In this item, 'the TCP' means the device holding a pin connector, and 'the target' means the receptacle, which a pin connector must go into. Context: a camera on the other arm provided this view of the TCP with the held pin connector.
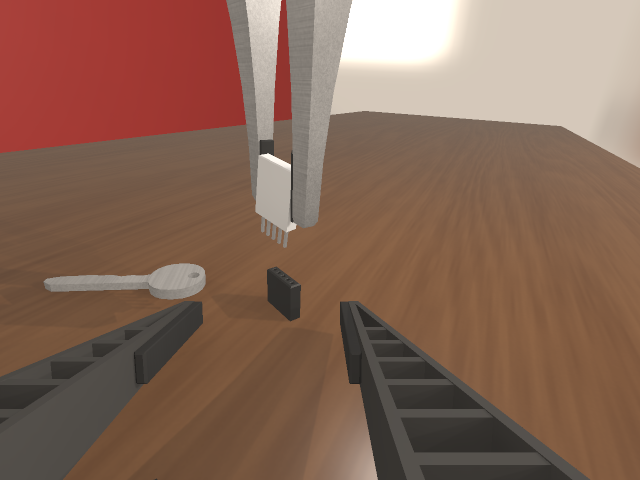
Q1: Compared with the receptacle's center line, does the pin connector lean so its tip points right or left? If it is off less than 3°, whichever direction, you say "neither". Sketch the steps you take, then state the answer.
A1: Tip at [273, 239]
20 mm back along its center line: [279, 176]
If it were straight, that would be at [272, 172]
The difference has a component of 6.2 px right
At about 3.71 px/mm, that's 6.2 / 3.71 = 1.7 mm
Its back end leans asin(1.7 / 20) = 5° that way, so its tip points left
Answer: Left
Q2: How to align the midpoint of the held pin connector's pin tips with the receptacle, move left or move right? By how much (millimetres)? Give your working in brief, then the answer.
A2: Tip at [273, 239], receptacle at [283, 275]
Gap along the axis ≈ 12.8 mm
Pushed straight in, it lands at [273, 276]
Its miss has a component of 9.7 px left
Scale that way ≈ 3.21 px/mm
Offset = 9.7 / 3.21 = 3.0 mm
Answer: Right, 3.0 mm
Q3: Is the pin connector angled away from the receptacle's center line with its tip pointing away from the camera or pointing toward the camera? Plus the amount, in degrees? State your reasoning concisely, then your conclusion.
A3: Tip at [273, 239]
20 mm back along its center line: [279, 176]
If it were straight, that would be at [272, 172]
The difference has a component of 2.7 px toward the camera
At about 0.86 px/mm, that's 2.7 / 0.86 = 3.1 mm
Its back end leans asin(3.1 / 20) = 9° that way, so its tip points away from the camera
Answer: Away, 9°
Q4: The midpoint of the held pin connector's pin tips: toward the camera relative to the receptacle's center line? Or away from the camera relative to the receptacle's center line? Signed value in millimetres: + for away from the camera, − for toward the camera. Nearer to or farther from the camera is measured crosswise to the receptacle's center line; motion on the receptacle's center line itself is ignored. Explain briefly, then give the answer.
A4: Tip at [273, 239], receptacle at [283, 275]
Gap along the axis ≈ 12.8 mm
Pushed straight in, it lands at [273, 276]
Its miss has a component of 0.6 px toward the camera
Scale that way ≈ 1.59 px/mm
Offset = 0.6 / 1.59 = 0.4 mm
Answer: -0.4
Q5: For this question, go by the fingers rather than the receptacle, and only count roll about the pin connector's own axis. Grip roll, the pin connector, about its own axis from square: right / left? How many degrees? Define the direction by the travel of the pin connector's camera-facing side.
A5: Right, 11°
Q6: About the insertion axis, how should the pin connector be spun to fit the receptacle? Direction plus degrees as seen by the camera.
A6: CW 10°
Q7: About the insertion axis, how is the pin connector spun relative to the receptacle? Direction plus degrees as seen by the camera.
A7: CCW 10°
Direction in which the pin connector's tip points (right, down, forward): [-0.15, 0.84, 0.53]
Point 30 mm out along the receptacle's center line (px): [283, 182]
